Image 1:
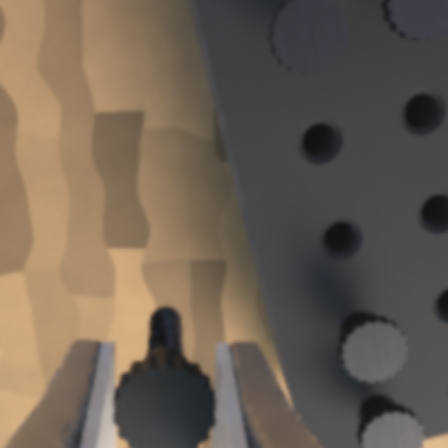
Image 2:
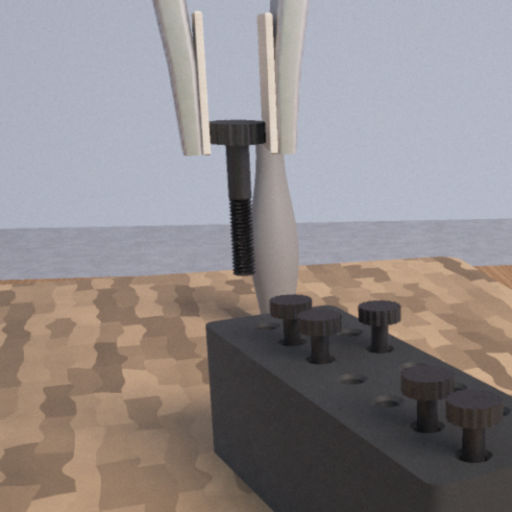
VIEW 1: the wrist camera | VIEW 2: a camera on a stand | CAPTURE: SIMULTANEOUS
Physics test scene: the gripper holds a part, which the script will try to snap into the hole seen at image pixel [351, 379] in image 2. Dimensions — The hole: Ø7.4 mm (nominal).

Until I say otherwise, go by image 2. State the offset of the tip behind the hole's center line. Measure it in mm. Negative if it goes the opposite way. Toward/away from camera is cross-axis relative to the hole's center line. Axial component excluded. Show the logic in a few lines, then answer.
Image 2: tip at [244, 273], hole at [351, 379]
Image 1: tip at [165, 321], hole at [320, 141]
Let g be the gap along the axis, d the offset away from image 2's camera, and s the offset to the right in image 2
s ≈ -29.0 mm
In image 2 it looks 28.1 mm out along the axis: 0.94 g + 0.34 d + 0.02 s = 28.1
In image 1 it looks 40.6 mm across the axis (down is positive): -0.9 d - 0.44 s = 40.6
Solving: g = 41.7 mm, d = -30.9 mm
Answer: -30.9

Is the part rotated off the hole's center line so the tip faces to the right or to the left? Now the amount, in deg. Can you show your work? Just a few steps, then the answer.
Tip at [244, 273]
30 mm back along its center line: [237, 157]
If it were straight, that would be at [237, 157]
The difference has a component of 0.0 px to the left
At about 4.07 px/mm, that's 0.0 / 4.07 = 0.0 mm
Its rear end leans asin(0.0 / 30) = 0° that way
Answer: 0°

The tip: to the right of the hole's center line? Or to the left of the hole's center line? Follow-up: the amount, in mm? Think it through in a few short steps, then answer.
Tip at [244, 273], hole at [351, 379]
Gap along the axis ≈ 41.4 mm
Pushed straight in, it lands at [252, 421]
Its miss has a component of 100.8 px to the left
Scale that way ≈ 3.48 px/mm
Offset = 100.8 / 3.48 = 29.0 mm
Answer: Left, 29.0 mm
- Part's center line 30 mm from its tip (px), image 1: [164, 388]
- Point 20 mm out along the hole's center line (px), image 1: [337, 154]
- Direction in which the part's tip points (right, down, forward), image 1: [0.00, -0.37, 0.93]
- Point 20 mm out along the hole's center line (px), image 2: [350, 316]
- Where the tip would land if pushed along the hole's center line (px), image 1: [166, 261]
